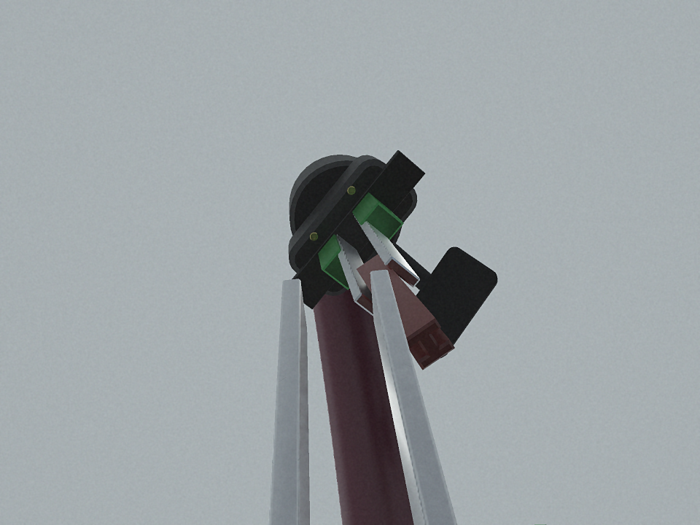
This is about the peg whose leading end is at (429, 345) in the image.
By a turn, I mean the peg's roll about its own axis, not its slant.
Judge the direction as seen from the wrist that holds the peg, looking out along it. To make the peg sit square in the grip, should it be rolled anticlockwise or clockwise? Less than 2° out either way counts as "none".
Clockwise
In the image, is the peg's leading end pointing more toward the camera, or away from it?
Toward
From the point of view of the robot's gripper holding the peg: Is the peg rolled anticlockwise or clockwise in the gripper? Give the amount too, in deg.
16.9° anticlockwise
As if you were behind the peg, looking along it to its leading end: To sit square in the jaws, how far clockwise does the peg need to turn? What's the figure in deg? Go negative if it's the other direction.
16.9
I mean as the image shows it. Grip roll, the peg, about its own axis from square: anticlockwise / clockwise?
Clockwise
